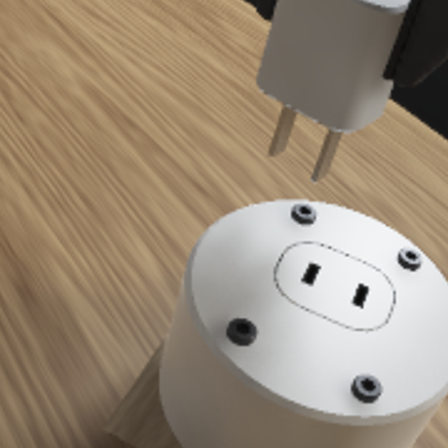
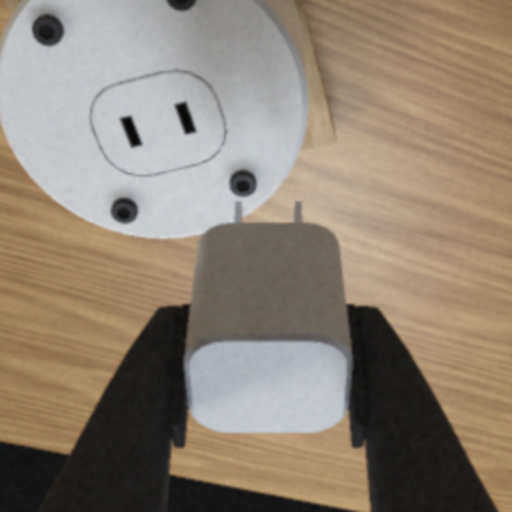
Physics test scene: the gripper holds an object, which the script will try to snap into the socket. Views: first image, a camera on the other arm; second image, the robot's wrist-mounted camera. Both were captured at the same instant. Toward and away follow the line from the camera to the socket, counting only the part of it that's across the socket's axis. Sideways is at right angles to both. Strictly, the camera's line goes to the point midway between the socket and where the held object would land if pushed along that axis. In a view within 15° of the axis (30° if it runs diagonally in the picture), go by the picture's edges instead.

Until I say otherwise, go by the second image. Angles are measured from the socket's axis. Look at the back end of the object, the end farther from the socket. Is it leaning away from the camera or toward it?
Away
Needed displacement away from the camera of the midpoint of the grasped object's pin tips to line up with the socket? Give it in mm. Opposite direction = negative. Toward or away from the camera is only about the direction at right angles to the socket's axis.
-10.4
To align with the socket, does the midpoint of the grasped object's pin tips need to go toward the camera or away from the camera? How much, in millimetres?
Toward, 10.4 mm
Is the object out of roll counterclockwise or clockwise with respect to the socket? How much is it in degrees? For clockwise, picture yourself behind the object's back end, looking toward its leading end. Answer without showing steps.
Clockwise, 15 degrees
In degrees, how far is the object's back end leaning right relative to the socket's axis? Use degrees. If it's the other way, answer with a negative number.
2
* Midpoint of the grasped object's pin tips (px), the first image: (297, 166)
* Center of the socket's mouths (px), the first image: (335, 284)
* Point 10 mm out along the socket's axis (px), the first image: (349, 252)
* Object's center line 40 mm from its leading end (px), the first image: (345, 13)
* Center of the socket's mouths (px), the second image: (158, 125)
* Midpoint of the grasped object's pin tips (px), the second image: (268, 211)
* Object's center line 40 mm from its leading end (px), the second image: (268, 353)
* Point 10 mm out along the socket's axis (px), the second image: (151, 145)
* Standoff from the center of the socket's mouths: 11.9 mm
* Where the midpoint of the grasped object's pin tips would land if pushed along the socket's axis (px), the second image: (269, 184)
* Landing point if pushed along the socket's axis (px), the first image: (285, 203)
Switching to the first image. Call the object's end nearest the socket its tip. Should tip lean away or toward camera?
away
